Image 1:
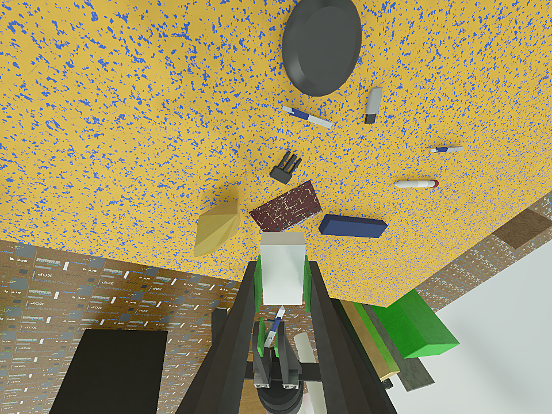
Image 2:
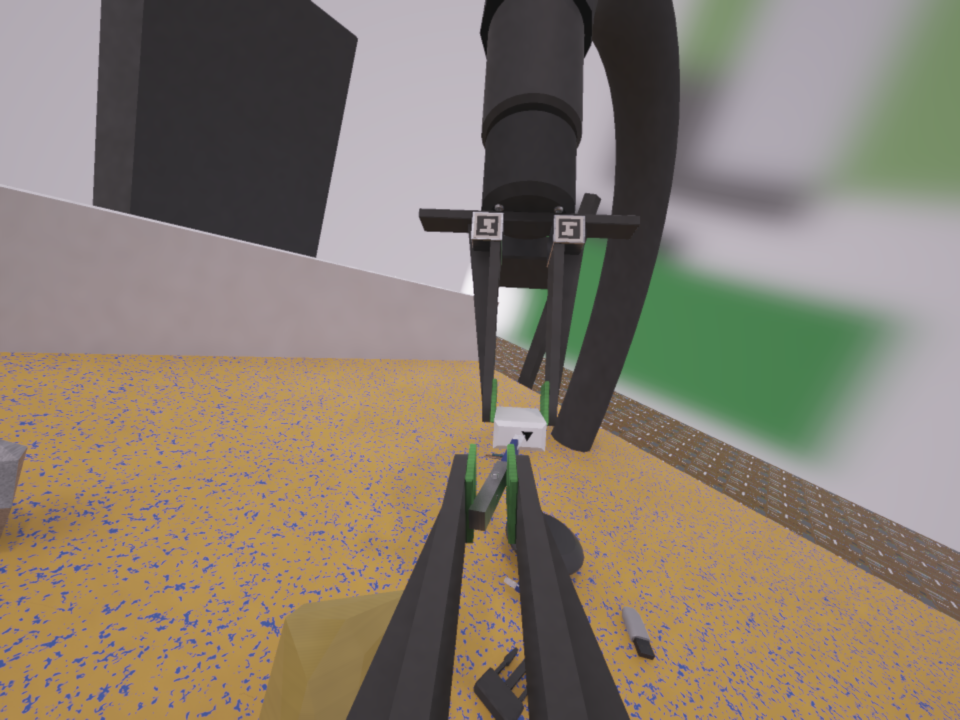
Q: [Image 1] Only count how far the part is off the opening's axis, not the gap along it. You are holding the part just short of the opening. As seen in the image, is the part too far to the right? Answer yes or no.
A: No
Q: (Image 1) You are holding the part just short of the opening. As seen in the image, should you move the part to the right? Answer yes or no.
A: Yes
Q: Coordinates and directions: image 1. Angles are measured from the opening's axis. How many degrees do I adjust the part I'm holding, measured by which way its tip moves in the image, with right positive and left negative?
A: -13°
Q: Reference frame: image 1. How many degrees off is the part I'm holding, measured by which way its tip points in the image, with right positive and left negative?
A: 13°
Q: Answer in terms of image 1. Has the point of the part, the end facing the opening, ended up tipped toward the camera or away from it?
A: Toward the camera
